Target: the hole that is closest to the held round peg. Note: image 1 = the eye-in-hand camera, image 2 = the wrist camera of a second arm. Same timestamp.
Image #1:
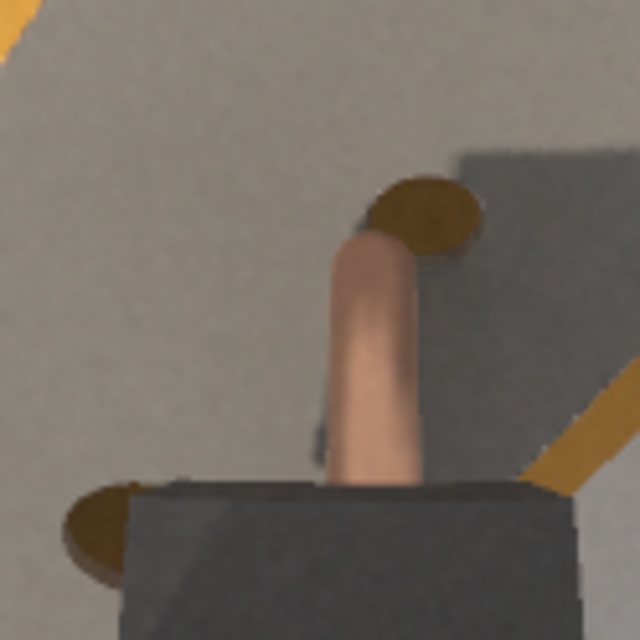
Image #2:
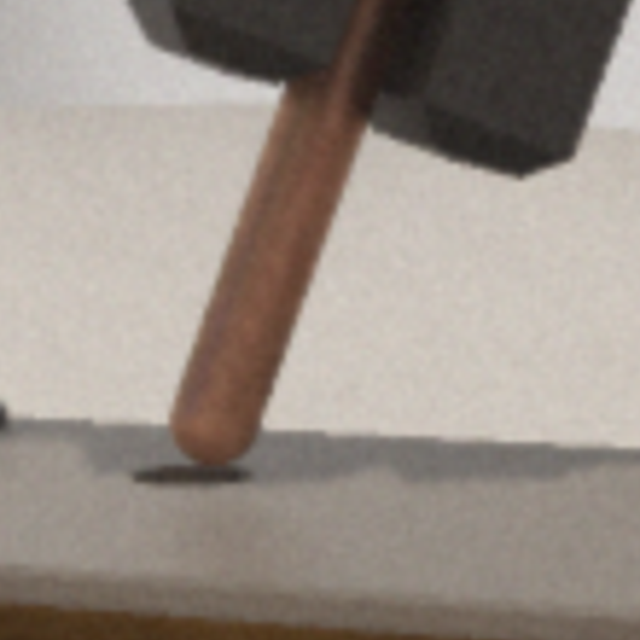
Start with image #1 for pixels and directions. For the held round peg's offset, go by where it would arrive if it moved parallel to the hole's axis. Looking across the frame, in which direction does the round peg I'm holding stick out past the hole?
To the left.
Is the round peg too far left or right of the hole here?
left
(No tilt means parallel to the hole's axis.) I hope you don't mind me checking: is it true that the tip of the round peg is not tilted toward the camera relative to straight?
No
